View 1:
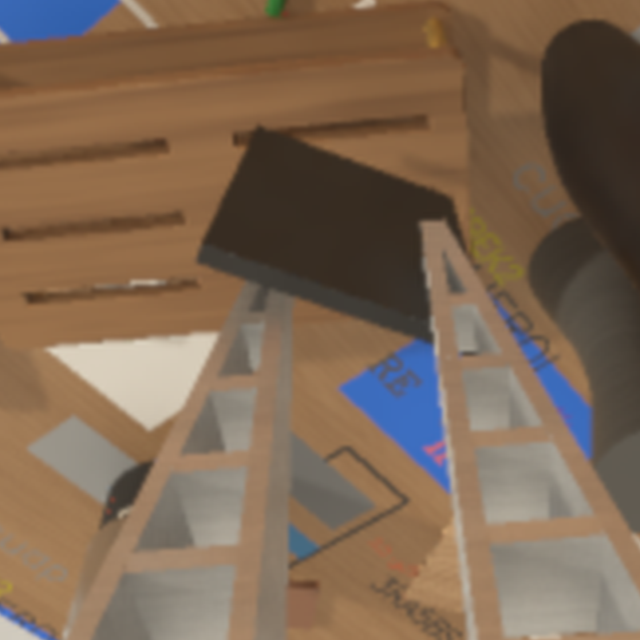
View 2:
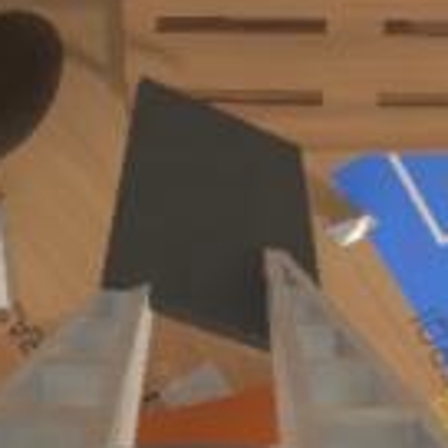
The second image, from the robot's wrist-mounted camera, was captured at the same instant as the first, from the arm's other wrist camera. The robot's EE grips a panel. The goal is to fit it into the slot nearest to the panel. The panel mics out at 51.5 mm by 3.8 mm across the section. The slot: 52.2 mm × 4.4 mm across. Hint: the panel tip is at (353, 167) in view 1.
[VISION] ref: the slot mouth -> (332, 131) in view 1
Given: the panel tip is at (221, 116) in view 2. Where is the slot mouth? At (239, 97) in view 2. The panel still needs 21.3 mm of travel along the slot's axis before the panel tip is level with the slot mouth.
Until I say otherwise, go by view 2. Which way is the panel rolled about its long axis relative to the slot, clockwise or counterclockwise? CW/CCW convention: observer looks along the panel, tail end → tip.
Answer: Clockwise
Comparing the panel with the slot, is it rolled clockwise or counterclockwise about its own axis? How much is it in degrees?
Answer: 26 degrees clockwise
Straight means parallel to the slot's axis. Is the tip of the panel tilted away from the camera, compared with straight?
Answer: No
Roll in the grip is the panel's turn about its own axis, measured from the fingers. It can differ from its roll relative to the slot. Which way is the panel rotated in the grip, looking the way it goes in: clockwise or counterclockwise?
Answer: clockwise
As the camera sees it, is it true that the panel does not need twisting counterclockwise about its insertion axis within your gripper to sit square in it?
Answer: No
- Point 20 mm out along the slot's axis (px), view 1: (331, 167)
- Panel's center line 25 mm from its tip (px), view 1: (352, 196)
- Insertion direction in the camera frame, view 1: [-0.02, -0.59, 0.81]
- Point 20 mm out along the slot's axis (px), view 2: (240, 115)
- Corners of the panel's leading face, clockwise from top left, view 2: (142, 74), (300, 145), (294, 155), (137, 85)
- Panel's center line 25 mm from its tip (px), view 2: (220, 163)
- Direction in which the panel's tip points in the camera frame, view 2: [-0.02, -0.57, 0.82]
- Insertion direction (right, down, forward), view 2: [-0.02, -0.37, 0.93]
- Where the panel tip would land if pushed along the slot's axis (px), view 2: (221, 96)
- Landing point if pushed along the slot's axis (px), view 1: (352, 129)
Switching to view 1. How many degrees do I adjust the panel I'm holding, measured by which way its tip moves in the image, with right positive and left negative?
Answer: -2°
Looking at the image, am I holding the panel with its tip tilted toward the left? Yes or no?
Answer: No
